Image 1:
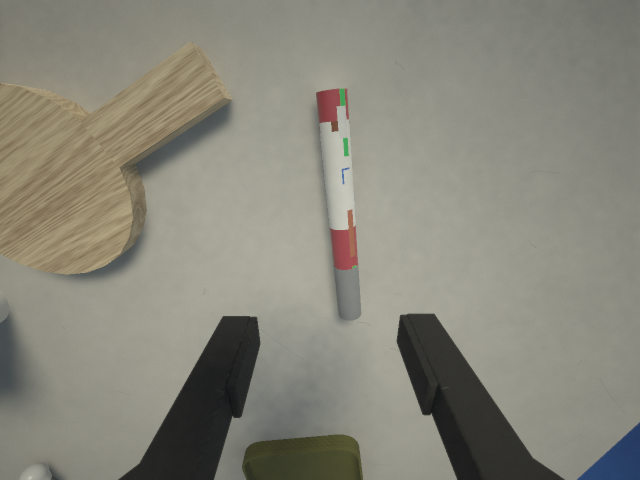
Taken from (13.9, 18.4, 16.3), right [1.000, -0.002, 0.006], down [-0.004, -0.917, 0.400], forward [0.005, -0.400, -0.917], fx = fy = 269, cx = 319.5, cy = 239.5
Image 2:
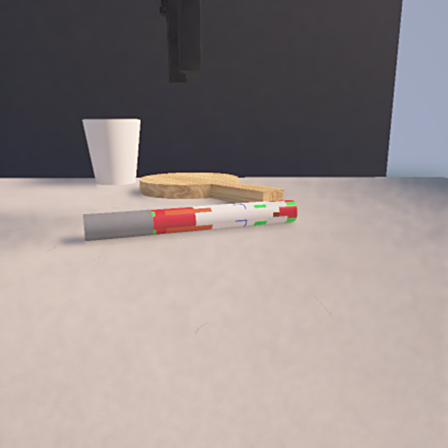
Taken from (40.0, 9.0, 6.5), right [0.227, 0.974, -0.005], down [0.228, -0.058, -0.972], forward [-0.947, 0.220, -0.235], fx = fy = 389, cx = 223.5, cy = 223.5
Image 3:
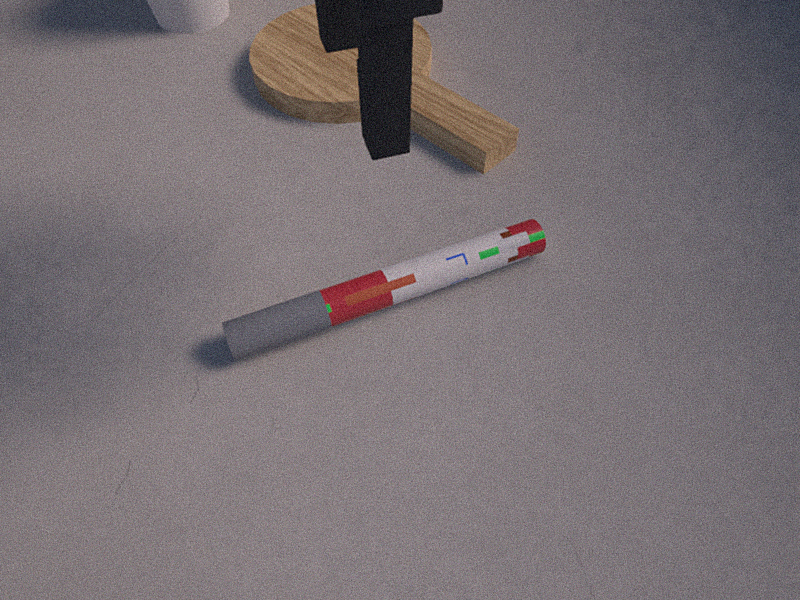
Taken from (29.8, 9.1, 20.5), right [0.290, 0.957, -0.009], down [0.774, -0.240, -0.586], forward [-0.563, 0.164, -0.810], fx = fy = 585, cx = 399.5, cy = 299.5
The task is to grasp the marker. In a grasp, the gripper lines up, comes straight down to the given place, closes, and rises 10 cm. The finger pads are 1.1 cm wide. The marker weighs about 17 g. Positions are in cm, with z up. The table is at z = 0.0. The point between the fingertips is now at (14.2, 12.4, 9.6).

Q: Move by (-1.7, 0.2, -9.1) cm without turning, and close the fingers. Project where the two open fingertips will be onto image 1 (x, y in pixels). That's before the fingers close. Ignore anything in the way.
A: (260, 224) and (331, 224)

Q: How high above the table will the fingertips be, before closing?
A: 0.6 cm

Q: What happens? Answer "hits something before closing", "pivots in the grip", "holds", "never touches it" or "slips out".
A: hits something before closing

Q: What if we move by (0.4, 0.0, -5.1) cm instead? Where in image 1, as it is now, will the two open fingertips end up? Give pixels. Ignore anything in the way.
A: (288, 256) and (378, 255)

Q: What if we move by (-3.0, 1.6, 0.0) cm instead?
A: (153, 288) and (303, 286)

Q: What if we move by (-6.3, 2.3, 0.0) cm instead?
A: (29, 268) and (185, 266)

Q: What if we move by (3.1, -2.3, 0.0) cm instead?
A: (352, 380) and (477, 378)

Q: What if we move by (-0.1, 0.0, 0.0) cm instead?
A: (257, 329) and (395, 327)

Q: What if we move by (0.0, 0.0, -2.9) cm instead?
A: (273, 281) and (378, 279)
